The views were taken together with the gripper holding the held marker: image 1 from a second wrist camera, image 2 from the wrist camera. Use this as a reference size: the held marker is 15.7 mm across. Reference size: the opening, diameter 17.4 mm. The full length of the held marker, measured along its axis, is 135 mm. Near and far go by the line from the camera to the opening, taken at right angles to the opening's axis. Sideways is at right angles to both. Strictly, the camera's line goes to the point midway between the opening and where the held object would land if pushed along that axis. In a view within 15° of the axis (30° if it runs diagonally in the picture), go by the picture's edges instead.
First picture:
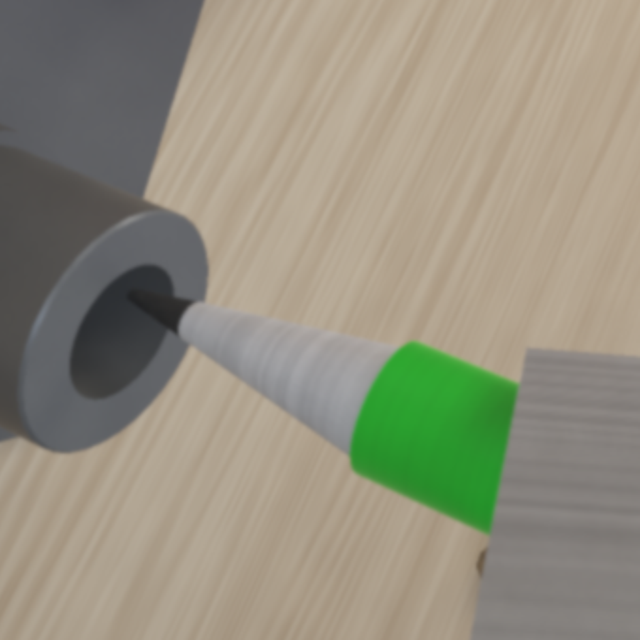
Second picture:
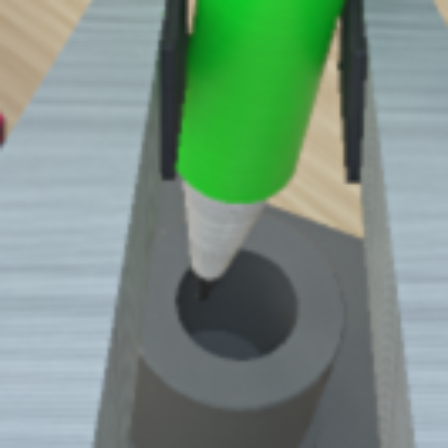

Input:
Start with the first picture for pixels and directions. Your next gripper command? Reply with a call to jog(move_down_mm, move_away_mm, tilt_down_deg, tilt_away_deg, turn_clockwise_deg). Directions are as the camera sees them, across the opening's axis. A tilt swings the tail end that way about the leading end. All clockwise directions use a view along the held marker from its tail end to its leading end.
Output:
jog(4.3, 2.8, 0, 0, 0)

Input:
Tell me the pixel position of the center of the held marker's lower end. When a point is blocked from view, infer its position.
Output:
(131, 294)

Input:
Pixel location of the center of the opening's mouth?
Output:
(124, 331)

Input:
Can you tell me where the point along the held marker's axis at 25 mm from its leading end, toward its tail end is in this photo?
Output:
(304, 369)

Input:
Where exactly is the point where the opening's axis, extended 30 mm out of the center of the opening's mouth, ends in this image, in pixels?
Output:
(331, 424)

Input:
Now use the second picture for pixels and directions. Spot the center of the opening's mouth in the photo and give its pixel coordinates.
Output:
(237, 303)

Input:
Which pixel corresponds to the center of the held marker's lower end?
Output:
(201, 296)

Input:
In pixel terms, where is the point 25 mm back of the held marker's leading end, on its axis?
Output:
(223, 200)

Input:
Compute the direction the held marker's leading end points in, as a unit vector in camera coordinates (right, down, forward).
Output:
[-0.14, 0.69, 0.71]

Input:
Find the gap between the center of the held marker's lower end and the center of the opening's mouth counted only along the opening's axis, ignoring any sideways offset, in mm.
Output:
0.1

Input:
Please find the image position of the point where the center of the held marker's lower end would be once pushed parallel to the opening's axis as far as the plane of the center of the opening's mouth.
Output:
(201, 296)

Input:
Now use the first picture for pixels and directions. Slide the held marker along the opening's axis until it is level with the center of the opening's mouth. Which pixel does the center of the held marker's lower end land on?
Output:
(130, 293)
